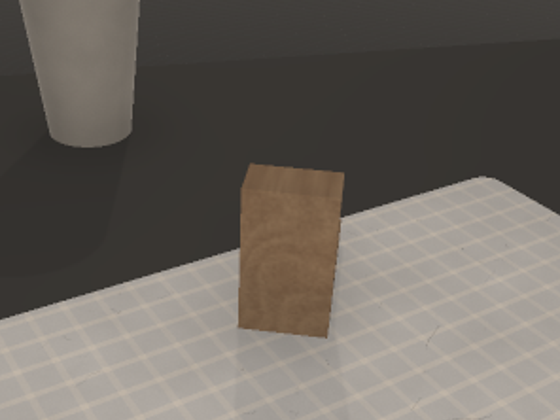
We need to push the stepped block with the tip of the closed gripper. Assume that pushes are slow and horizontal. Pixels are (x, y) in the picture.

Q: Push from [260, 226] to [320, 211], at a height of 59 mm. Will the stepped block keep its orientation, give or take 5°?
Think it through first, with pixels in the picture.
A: In the picture, it goes mostly right.
The center of mass is at [291, 254]. Projected to the push's height, it's at [296, 183].
The push's line passes below the center of mass.
Pushing right, below the center of mass, turns it counterclockwise.
Answer: No
